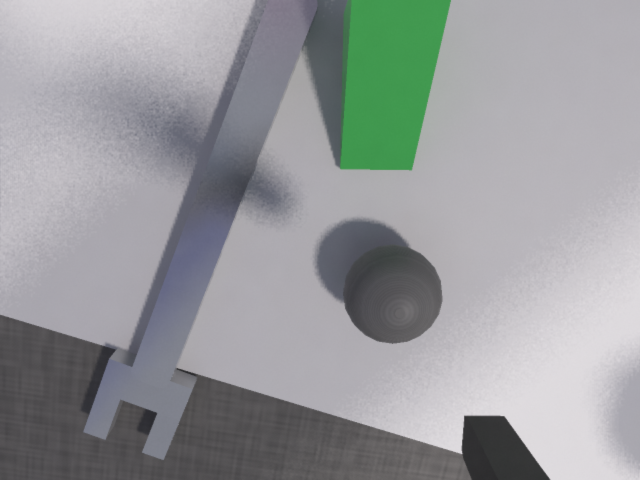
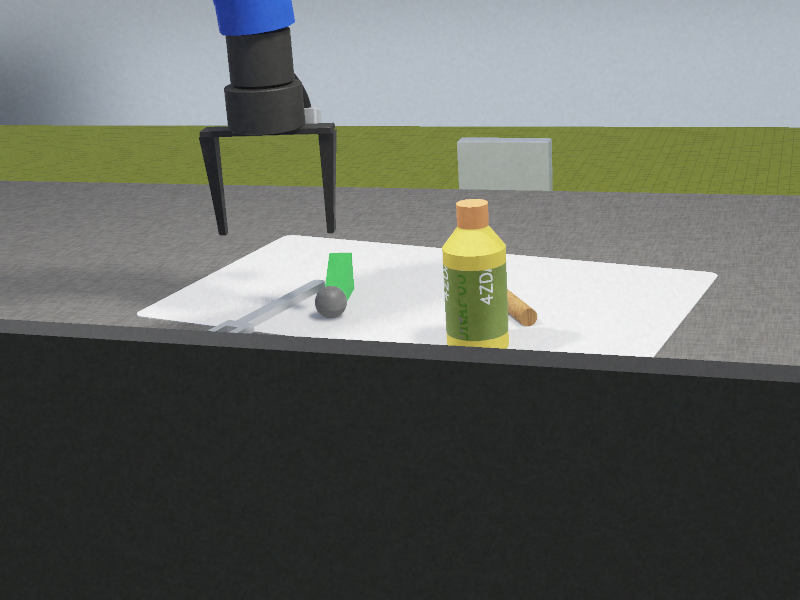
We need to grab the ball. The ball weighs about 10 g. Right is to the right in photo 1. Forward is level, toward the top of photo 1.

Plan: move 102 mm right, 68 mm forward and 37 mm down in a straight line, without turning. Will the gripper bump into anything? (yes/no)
no
